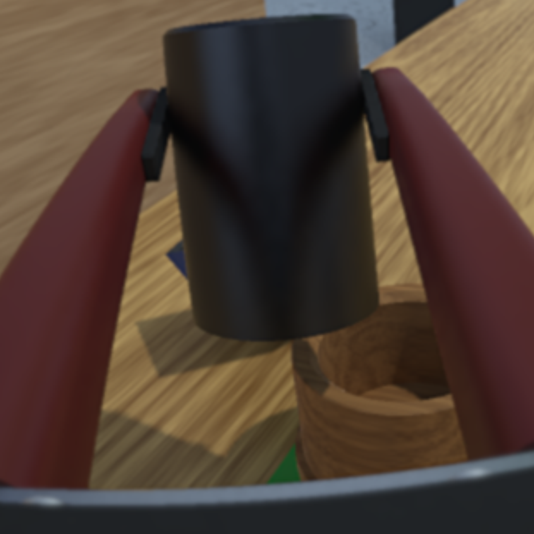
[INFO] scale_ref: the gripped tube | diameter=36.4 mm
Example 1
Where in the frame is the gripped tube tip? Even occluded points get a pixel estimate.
[286, 307]

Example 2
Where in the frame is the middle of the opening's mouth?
[406, 340]

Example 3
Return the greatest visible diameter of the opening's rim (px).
179 px

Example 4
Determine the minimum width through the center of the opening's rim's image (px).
100 px

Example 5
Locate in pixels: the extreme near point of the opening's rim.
[416, 394]

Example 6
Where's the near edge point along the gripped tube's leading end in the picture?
[280, 340]

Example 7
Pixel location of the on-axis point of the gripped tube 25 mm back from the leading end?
[272, 181]

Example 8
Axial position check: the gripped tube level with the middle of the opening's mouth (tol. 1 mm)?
no

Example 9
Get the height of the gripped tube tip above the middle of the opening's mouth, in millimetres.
19 mm

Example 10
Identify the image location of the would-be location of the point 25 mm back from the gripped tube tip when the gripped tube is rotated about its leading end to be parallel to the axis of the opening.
[272, 190]

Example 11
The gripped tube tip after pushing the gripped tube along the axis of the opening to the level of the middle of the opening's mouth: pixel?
[296, 384]

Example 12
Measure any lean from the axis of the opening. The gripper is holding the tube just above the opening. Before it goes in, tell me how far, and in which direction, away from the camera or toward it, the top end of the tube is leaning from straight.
13 degrees, away from the camera

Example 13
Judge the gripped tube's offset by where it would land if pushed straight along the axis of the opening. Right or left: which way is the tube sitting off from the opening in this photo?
left

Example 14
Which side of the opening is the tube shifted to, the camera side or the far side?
The camera side, 13 mm.

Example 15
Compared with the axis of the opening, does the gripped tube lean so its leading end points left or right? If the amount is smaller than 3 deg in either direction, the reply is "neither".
neither
